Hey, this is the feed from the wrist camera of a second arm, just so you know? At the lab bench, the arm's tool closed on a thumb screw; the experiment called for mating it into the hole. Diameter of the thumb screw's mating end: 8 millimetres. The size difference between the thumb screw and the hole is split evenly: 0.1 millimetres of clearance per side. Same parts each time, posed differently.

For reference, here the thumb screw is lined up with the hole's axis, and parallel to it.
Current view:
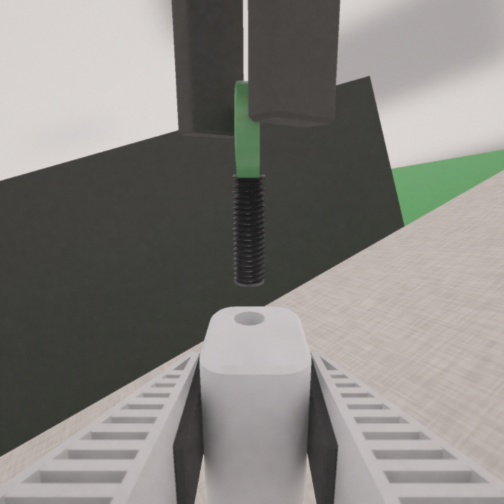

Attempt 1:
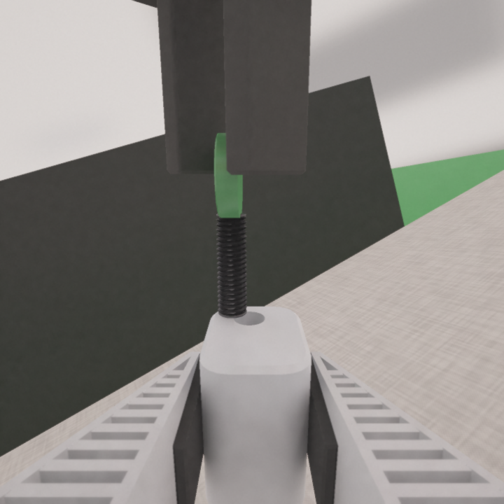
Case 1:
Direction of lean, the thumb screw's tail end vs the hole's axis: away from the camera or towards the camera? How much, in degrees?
away, 2 degrees

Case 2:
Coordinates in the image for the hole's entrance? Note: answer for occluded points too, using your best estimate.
[249, 318]

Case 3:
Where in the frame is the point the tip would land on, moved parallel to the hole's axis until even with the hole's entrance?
[232, 313]

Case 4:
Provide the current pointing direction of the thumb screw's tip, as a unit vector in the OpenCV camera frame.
[0.00, 0.98, 0.19]

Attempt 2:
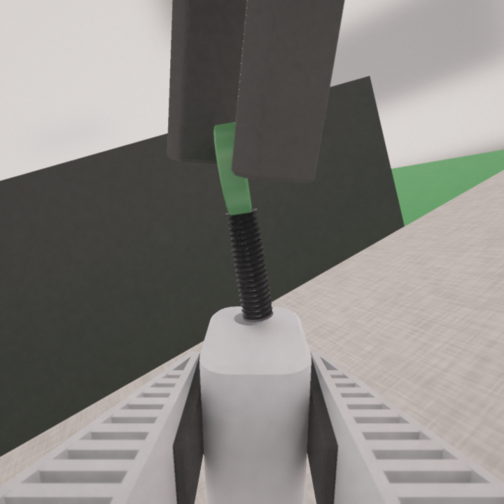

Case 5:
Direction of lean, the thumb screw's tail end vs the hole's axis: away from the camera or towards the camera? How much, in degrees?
away, 5 degrees

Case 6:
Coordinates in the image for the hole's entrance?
[249, 318]

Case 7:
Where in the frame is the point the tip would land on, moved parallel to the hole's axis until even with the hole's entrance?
[258, 324]

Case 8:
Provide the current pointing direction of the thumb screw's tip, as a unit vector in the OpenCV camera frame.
[0.15, 0.98, 0.14]

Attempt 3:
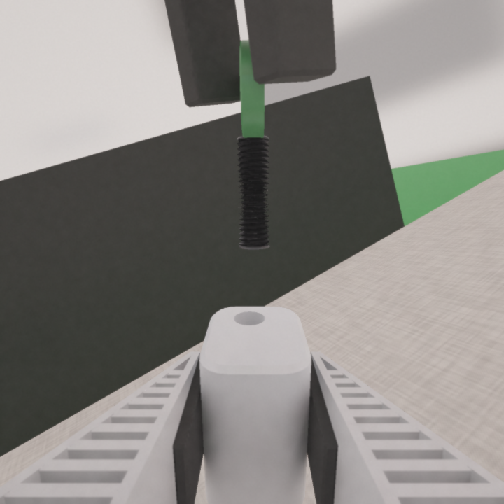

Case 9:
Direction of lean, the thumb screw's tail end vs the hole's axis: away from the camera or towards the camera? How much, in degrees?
away, 5 degrees

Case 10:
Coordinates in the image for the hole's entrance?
[249, 318]

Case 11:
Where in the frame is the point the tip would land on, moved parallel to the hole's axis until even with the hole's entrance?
[254, 316]

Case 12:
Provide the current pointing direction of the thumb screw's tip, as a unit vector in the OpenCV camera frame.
[0.01, 0.99, 0.14]

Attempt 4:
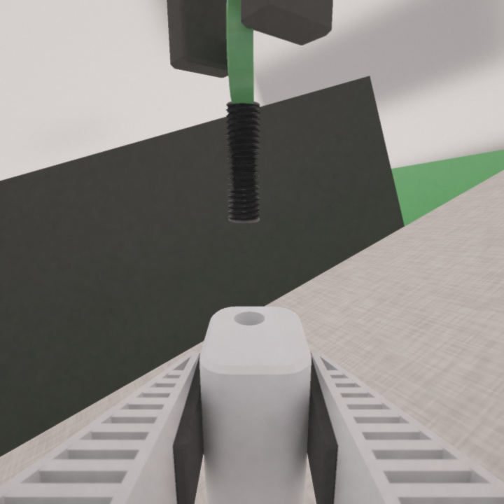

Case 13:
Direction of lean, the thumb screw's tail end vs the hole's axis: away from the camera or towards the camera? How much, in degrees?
0 degrees

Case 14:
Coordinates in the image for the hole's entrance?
[249, 318]

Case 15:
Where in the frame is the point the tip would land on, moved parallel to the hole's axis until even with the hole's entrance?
[244, 317]

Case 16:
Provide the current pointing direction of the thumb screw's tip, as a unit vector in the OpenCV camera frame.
[0.00, 0.97, 0.23]
